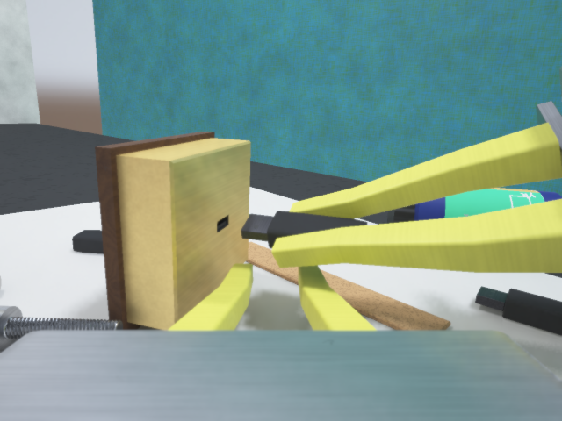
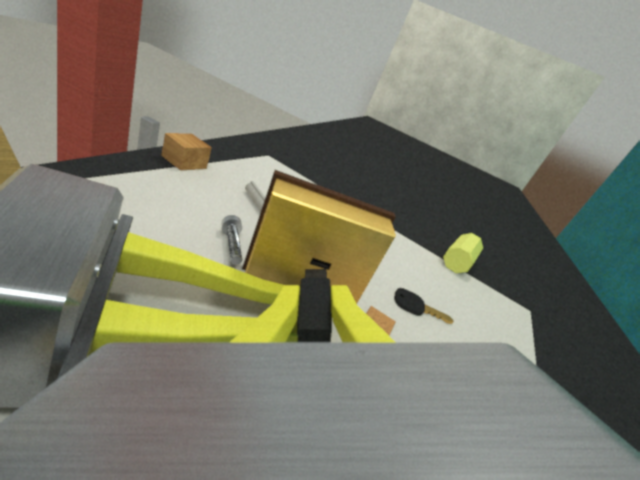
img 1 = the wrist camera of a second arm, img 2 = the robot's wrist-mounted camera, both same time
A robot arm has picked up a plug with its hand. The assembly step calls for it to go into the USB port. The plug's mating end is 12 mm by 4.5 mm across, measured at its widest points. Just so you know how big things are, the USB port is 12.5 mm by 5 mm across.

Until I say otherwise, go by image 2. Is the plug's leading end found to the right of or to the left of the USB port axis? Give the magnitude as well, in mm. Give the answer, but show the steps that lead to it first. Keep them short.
Tip at (315, 272), USB port at (320, 263)
Gap along the axis ≈ 12.2 mm
Pushed straight in, it lands at (316, 259)
Its miss has a component of 4.5 px to the left
Scale that way ≈ 1.68 px/mm
Offset = 4.5 / 1.68 = 2.7 mm
Final answer: Left, 2.7 mm
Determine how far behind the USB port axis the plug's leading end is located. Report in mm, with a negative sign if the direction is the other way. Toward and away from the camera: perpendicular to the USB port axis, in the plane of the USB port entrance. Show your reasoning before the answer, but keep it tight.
Image 2: tip at (315, 272), USB port at (320, 263)
Image 1: tip at (246, 225), USB port at (223, 223)
Let g be the gap along the axis, d the offset away from image 2's camera, and s the offset to the right in image 2
s ≈ -2.7 mm
In image 2 it looks 4.5 mm out along the axis: 0.56 g + 0.83 d + 0.01 s = 4.5
In image 1 it looks 9.7 mm out along the axis: 0.92 g + 0.25 d + 0.3 s = 9.7
Solving: g = 12.2 mm, d = -2.8 mm
Final answer: -2.8
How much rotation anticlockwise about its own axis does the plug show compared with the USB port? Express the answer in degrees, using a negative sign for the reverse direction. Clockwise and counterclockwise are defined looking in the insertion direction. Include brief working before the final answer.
Across its tip, its midline runs from (305, 271) to (326, 272)
Matched to the USB port, that would run from (305, 268) to (325, 275)
So it's rolled about 21° anticlockwise
Final answer: 21
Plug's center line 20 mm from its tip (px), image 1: (291, 231)
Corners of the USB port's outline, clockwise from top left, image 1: (217, 221), (228, 214), (228, 224), (217, 233)
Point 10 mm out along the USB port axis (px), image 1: (244, 226)
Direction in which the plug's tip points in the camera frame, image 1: [-0.96, -0.11, 0.27]
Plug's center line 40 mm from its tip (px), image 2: (314, 321)
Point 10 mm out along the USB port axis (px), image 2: (320, 273)
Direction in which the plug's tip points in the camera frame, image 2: [0.01, -0.49, 0.87]
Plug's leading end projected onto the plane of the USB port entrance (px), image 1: (219, 222)
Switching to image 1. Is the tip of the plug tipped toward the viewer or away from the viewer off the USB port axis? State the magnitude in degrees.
Away, 1°
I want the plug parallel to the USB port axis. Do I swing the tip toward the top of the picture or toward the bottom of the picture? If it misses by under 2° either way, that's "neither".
neither
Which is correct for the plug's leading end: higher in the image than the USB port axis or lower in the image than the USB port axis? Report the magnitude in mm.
Higher, 0.4 mm
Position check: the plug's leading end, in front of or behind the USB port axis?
In front
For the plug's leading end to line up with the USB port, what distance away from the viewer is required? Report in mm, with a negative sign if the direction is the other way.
3.9
